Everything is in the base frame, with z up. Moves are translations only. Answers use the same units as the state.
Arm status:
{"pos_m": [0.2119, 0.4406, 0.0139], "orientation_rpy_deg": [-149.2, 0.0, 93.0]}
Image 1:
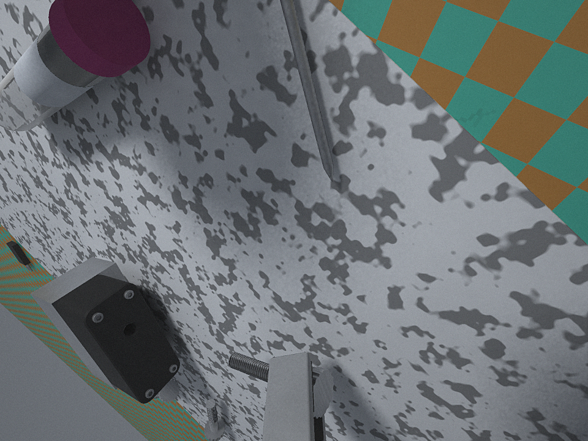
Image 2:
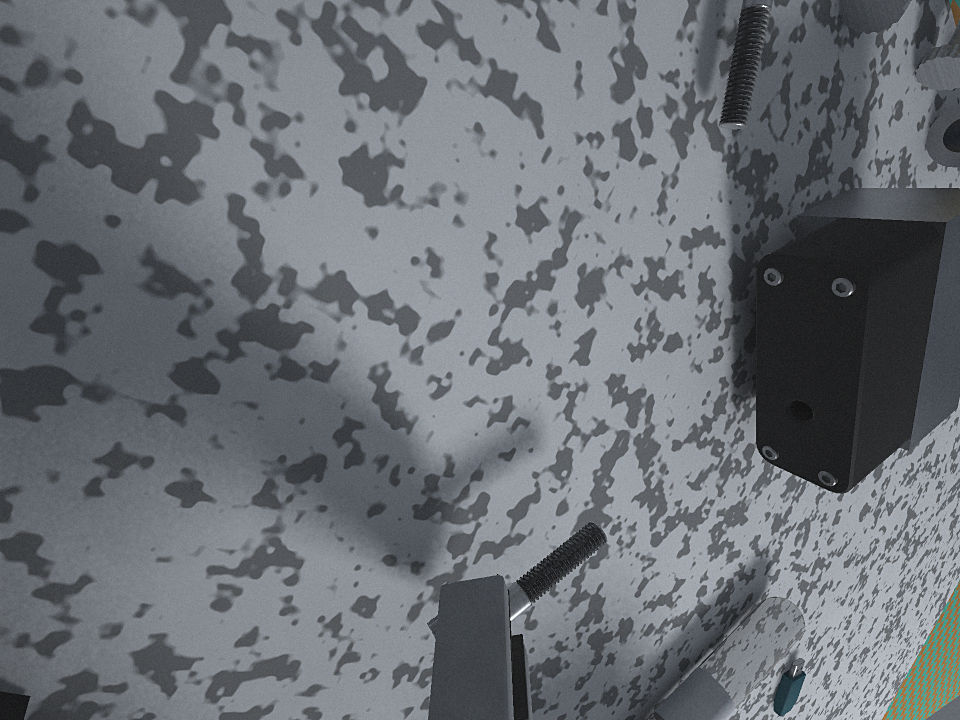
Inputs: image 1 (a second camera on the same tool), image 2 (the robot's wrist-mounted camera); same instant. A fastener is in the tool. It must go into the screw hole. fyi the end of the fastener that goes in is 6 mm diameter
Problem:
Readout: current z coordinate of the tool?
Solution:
0.0139 m
